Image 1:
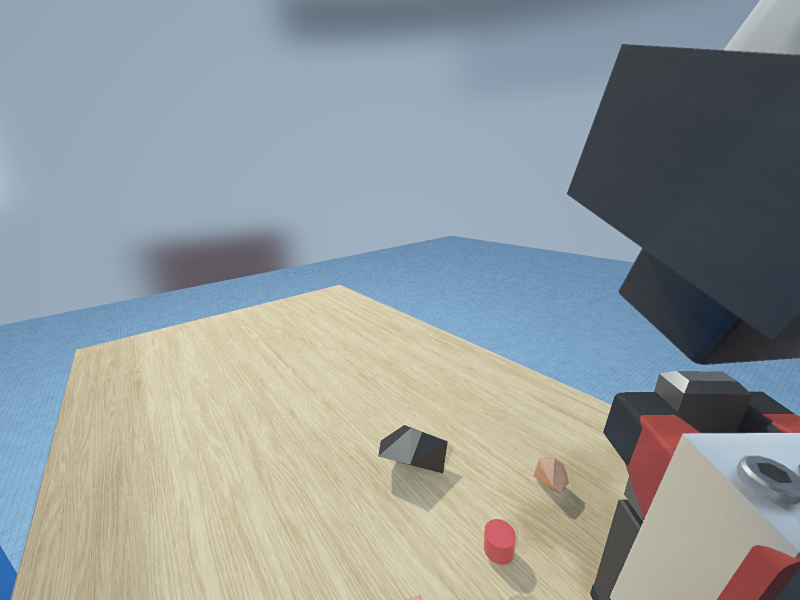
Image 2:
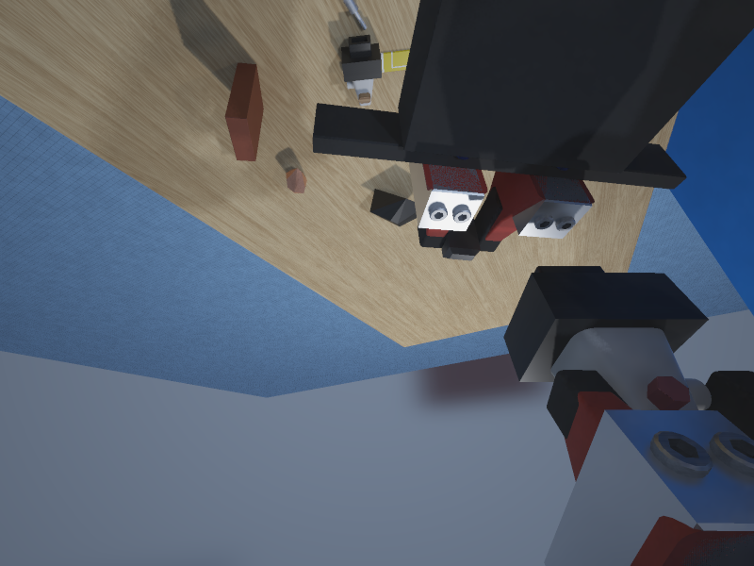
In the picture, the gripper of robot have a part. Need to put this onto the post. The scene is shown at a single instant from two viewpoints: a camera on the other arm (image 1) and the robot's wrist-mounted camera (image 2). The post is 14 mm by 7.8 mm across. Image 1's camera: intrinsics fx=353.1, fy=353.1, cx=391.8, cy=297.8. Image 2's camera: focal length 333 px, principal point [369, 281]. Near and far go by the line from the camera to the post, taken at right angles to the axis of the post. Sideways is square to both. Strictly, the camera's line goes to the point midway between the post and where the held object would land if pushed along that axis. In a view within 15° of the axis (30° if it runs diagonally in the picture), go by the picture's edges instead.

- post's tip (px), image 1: [706, 375]
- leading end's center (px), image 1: [717, 320]
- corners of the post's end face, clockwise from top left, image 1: [676, 370], [722, 371], [737, 381], [689, 380]
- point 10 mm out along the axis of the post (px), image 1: [720, 334]
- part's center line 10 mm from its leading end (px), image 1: [768, 259]
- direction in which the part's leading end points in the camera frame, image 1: [-0.06, 0.80, 0.60]
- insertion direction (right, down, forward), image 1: [0.00, 0.94, 0.34]
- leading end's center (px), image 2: [560, 282]
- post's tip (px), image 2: [462, 257]
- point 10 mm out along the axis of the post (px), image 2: [465, 277]
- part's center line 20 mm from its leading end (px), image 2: [587, 327]
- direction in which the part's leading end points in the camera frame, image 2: [0.01, -0.68, 0.73]
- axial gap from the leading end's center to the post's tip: 22.9 mm
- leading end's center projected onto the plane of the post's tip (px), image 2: [542, 229]
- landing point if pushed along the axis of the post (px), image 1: [673, 450]
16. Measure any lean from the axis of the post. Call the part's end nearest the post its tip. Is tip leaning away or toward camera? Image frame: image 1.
away
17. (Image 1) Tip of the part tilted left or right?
Left
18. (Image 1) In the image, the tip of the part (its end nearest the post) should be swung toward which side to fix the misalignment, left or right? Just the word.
right
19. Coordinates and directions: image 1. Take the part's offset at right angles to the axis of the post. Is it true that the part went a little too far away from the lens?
No
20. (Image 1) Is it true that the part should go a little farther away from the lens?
Yes
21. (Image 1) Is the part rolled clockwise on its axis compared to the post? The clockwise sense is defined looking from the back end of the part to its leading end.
no
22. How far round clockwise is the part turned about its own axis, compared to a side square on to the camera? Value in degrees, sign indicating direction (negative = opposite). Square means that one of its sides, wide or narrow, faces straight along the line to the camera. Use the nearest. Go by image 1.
30.4
